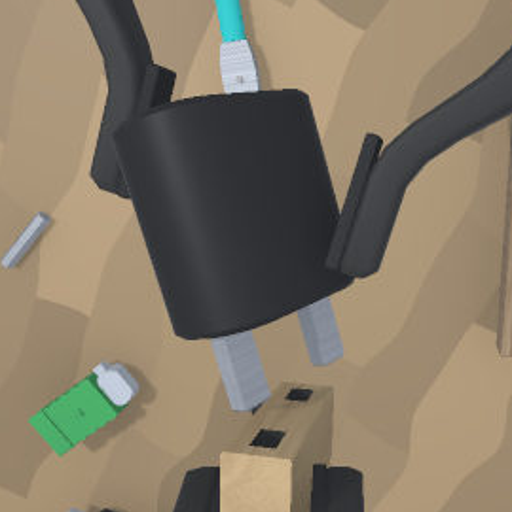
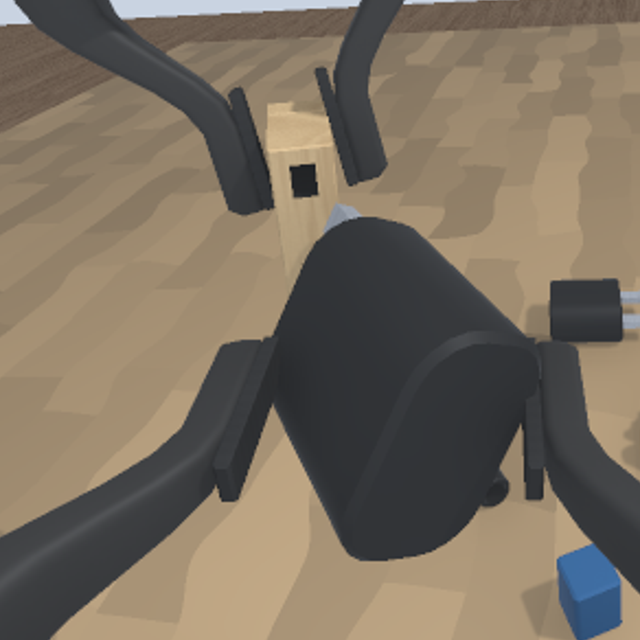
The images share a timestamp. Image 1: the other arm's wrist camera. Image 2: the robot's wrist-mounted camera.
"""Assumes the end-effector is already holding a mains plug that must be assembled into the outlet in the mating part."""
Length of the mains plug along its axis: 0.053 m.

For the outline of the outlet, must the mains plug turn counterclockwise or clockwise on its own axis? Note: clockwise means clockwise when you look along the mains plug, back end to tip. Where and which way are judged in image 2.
Counterclockwise
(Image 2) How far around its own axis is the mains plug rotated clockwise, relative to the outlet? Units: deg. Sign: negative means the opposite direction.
29.7
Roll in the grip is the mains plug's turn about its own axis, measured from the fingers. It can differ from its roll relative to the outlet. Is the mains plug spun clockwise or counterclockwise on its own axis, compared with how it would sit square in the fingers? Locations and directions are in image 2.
Clockwise
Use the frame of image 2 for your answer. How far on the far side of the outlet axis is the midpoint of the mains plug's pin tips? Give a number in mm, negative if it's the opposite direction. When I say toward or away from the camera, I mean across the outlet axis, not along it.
6.1
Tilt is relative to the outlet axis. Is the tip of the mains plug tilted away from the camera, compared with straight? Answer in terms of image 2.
Yes
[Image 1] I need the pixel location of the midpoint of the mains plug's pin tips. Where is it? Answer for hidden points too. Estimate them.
(293, 381)
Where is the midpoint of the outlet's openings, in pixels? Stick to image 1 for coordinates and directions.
(285, 414)
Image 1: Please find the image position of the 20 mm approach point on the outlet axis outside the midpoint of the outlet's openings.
(287, 311)
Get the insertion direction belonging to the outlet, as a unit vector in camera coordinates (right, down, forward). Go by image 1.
[-0.04, 0.98, 0.20]
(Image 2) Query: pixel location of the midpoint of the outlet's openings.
(310, 230)
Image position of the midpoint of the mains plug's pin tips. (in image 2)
(314, 268)
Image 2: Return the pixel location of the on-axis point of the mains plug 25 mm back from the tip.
(367, 340)
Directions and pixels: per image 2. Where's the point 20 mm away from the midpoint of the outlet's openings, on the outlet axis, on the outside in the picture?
(315, 291)
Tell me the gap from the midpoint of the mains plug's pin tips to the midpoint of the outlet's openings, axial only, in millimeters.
4.4 mm
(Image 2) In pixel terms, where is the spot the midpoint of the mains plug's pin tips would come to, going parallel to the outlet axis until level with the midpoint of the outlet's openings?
(313, 256)
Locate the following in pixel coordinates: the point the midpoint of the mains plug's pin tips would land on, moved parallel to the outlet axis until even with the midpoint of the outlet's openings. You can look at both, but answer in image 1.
(292, 403)
